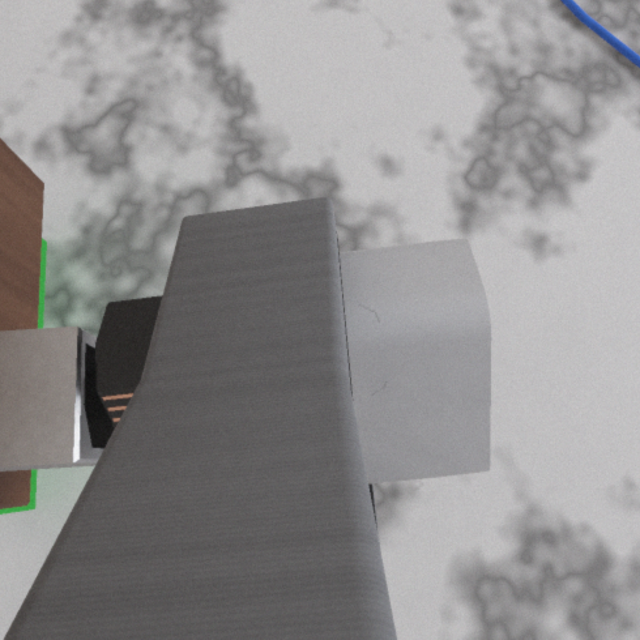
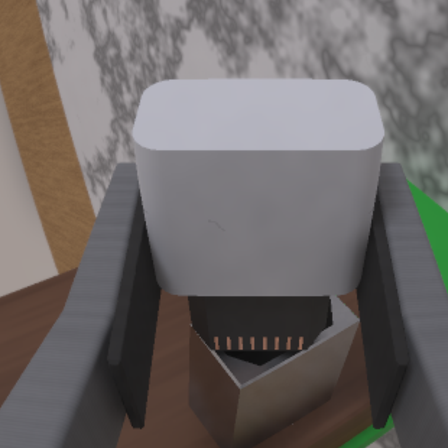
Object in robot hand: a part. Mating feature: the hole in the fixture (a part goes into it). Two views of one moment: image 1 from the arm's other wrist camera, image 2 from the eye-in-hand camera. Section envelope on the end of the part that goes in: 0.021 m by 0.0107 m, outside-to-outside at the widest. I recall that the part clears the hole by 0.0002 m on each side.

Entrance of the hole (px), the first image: (111, 402)
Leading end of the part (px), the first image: (125, 398)
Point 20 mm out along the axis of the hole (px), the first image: (272, 392)
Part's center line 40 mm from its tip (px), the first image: (468, 359)
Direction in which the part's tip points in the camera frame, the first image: [-0.99, 0.13, 0.10]
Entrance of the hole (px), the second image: (277, 321)
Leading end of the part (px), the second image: (258, 323)
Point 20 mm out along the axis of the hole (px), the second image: (293, 239)
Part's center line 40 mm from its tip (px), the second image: (258, 118)
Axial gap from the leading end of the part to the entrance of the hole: 2.8 mm
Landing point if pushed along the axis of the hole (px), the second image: (257, 332)
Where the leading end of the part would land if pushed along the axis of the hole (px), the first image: (101, 400)

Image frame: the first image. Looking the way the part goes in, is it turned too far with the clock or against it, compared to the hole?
With it

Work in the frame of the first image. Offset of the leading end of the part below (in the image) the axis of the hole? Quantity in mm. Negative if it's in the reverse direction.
-0.3

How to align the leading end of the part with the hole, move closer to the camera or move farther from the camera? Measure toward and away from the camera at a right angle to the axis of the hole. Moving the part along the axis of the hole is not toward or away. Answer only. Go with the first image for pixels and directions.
Farther

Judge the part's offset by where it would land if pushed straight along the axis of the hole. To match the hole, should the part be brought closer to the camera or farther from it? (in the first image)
Farther

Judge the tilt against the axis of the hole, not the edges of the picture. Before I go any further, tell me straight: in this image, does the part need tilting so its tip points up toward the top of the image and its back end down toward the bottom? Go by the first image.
Yes

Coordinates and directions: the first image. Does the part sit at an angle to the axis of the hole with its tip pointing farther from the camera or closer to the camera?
Farther

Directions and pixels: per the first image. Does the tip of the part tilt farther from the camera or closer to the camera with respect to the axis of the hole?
Farther
